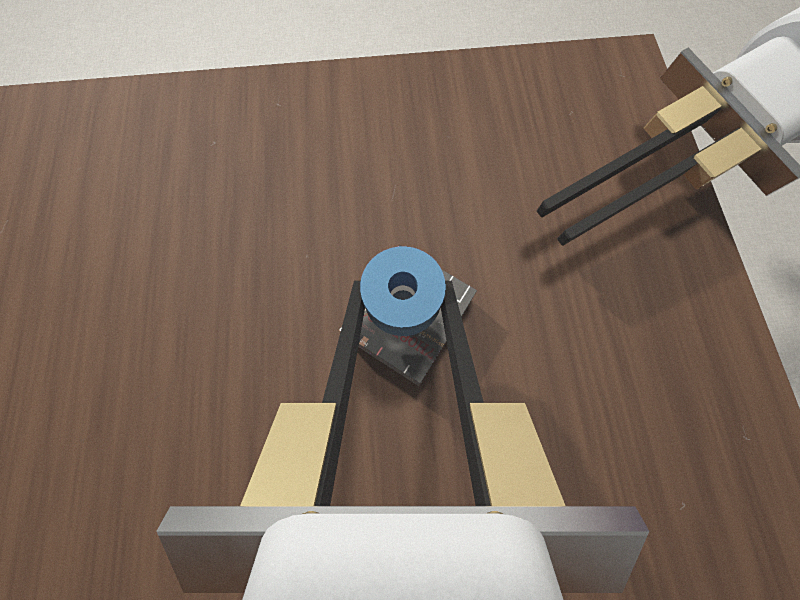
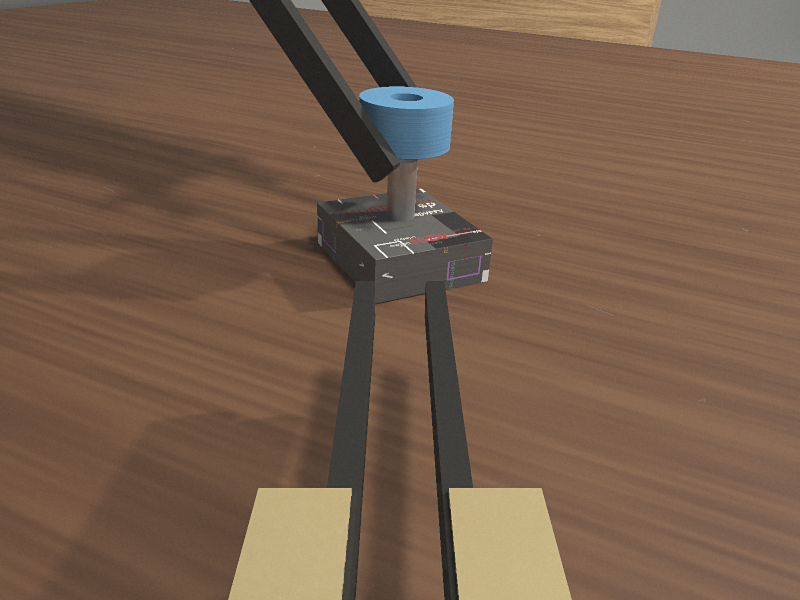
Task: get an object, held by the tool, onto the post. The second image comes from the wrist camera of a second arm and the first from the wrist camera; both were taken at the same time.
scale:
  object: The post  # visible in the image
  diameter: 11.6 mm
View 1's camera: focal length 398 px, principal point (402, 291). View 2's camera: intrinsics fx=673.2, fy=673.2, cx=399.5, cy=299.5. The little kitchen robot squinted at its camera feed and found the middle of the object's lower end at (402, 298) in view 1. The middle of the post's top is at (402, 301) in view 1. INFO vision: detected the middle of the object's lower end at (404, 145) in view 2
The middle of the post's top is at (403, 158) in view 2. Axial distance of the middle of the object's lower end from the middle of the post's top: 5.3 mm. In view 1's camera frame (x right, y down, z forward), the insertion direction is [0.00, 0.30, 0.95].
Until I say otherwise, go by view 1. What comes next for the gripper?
It's lined up and straight, so slide it straight on.
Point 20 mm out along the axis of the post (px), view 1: (402, 288)
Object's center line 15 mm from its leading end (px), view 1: (402, 288)
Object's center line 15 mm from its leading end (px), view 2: (406, 106)
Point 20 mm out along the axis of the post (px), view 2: (405, 107)
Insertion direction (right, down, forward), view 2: [-0.05, 0.87, 0.49]
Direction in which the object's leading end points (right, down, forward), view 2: [-0.05, 0.87, 0.49]
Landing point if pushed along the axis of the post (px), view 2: (403, 158)
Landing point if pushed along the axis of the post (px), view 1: (402, 301)
